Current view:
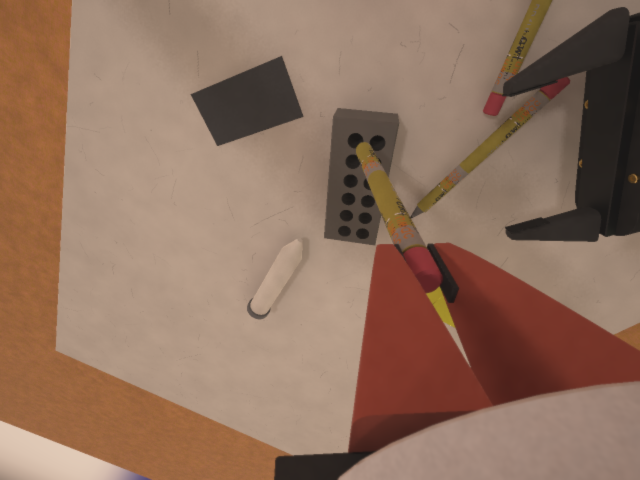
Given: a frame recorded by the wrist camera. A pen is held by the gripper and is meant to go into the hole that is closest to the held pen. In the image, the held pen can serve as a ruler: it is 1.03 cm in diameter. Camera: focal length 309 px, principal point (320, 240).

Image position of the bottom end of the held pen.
(360, 143)
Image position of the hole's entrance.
(355, 140)
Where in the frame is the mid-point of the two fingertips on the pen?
(411, 250)
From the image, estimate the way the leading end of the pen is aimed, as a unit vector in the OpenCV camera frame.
[-0.05, -0.58, 0.81]
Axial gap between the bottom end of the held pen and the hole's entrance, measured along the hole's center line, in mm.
10.8 mm
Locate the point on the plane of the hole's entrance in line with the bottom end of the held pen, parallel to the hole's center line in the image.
(361, 138)
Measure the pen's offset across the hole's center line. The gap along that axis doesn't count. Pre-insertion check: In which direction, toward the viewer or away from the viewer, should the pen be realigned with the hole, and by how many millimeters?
Away from the viewer, 2.5 mm
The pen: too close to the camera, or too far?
Too close
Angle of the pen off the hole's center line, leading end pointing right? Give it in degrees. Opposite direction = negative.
-12
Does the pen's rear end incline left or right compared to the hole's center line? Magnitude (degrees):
12 deg right
